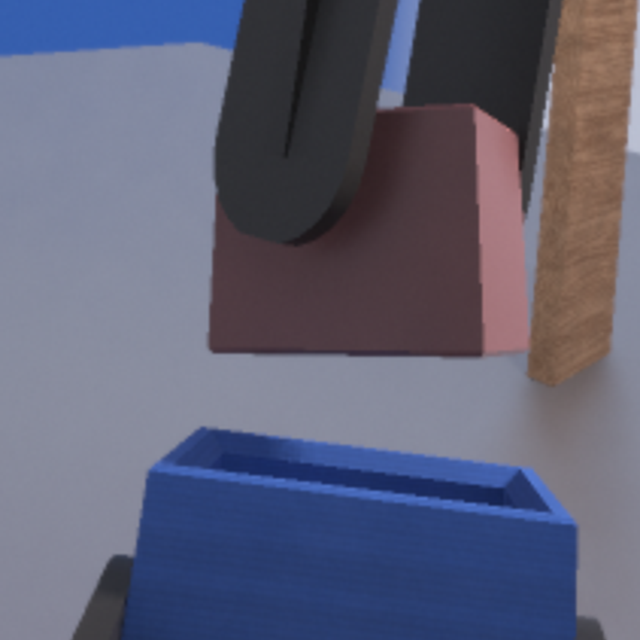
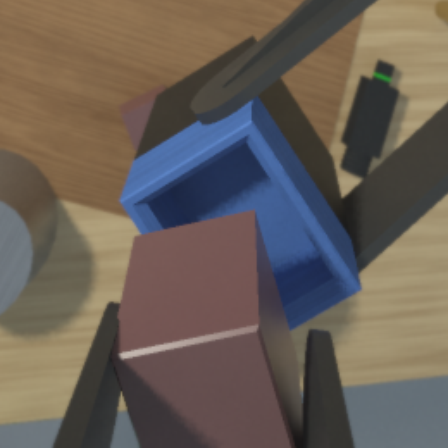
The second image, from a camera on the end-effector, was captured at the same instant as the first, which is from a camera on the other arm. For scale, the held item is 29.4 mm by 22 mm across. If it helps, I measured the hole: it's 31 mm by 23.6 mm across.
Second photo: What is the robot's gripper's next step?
Swing the held item's tail end 2° left and 6° to the near side, pivoting on its leading end. Twist it 18° counterclockwise, as seen from its tail end. Shift the held item 3.6 mm right and 2.5 mm to the near side. Then guide it straight in.

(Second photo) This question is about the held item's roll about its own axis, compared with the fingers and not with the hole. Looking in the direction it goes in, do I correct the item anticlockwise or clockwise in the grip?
clockwise

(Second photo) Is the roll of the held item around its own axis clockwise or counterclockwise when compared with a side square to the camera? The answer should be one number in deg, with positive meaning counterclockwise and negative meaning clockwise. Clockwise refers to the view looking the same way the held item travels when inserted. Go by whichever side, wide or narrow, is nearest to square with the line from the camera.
17
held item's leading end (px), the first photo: (375, 353)
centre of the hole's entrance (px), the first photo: (363, 466)
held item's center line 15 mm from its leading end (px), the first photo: (374, 204)
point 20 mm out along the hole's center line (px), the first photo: (382, 252)
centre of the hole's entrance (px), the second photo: (239, 245)
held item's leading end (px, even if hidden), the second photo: (216, 294)
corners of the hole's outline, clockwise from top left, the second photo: (144, 208), (246, 146), (335, 284), (232, 344)
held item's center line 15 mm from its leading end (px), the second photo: (213, 374)
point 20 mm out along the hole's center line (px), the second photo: (235, 327)
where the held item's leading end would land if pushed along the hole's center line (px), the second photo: (219, 256)
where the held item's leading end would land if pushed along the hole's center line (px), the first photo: (365, 461)

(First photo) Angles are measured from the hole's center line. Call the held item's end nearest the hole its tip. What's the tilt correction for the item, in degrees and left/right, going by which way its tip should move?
6° left

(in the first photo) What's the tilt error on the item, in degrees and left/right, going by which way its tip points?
6° right
